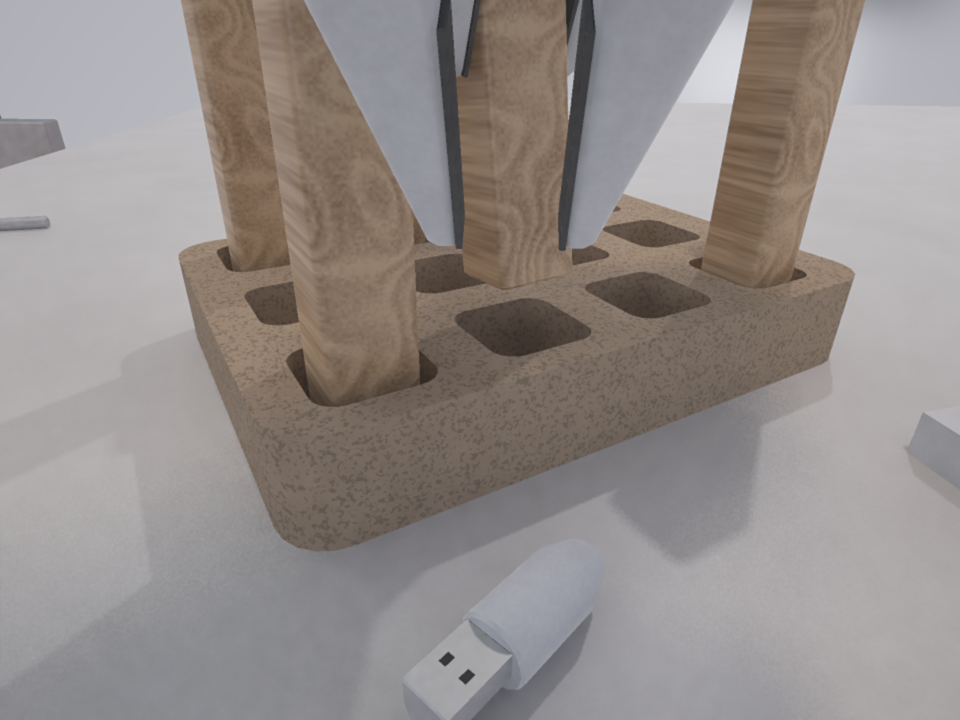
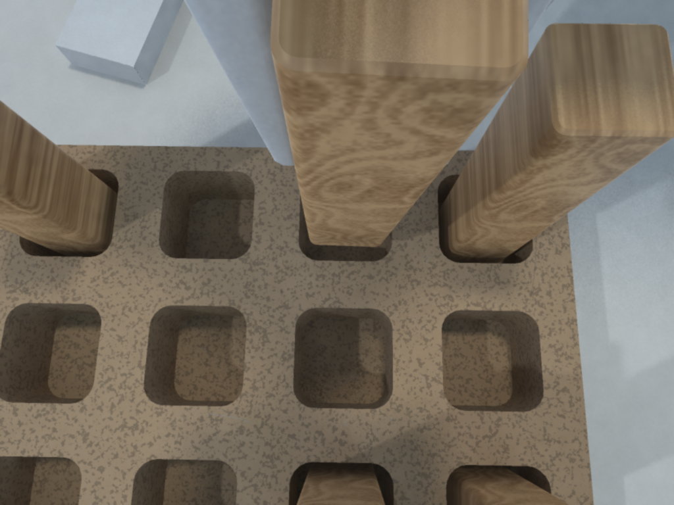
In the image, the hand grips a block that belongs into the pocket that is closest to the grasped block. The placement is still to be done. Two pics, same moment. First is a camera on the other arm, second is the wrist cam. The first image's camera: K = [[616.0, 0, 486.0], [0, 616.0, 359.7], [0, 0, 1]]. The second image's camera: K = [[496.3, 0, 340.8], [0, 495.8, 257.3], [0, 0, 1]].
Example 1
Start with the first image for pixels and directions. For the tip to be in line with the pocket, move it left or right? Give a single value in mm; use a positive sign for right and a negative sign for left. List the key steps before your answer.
Tip at [517, 273], pocket at [521, 324]
Gap along the axis ≈ 10.8 mm
Pushed straight in, it lands at [515, 321]
Its miss has a component of 6.3 px left
Scale that way ≈ 4.69 px/mm
Offset = 6.3 / 4.69 = 1.3 mm
Answer: 1.3

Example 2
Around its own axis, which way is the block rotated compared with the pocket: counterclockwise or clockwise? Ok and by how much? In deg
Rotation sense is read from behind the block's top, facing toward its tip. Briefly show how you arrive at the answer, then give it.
Across its tip, its midline runs from [483, 282] to [549, 266]
Matched to the pocket, that would run from [484, 282] to [548, 265]
So it's rolled about 1° clockwise
Answer: Clockwise, 1°

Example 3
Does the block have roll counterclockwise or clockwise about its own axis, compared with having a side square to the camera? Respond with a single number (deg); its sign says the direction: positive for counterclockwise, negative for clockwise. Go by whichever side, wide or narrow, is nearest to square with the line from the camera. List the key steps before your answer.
Across its tip, its midline runs from [483, 282] to [549, 266]
Square to the camera, that would run from [478, 276] to [556, 271]
So it's rolled about 31° counterclockwise
Answer: 31

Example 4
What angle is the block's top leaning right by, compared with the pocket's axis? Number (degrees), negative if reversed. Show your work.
Tip at [517, 273]
30 mm back along its center line: [507, 118]
If it were straight, that would be at [523, 118]
The difference has a component of 16.2 px left
At about 5.42 px/mm, that's 16.2 / 5.42 = 3.0 mm
Its top leans asin(3.0 / 30) = 6° that way, so its tip points right
Answer: -6

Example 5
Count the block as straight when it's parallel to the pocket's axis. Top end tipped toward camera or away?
away

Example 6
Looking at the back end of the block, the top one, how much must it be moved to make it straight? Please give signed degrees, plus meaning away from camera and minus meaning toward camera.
-4°

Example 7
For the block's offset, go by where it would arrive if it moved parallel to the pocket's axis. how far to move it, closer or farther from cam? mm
closer, 1.5 mm

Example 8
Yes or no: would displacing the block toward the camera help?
Yes
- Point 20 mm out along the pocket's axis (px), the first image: [525, 232]
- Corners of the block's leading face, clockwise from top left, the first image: [465, 273], [528, 259], [572, 273], [504, 290]
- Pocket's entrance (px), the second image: [345, 216]
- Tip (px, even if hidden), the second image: [346, 210]
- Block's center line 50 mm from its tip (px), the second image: [363, 134]
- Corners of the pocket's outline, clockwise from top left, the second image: [301, 172], [391, 173], [392, 261], [297, 260]
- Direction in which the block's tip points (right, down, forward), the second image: [-0.03, 0.11, 0.99]
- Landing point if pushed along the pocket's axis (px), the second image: [346, 223]

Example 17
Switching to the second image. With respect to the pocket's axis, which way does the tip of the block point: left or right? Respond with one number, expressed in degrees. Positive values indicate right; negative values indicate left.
-2
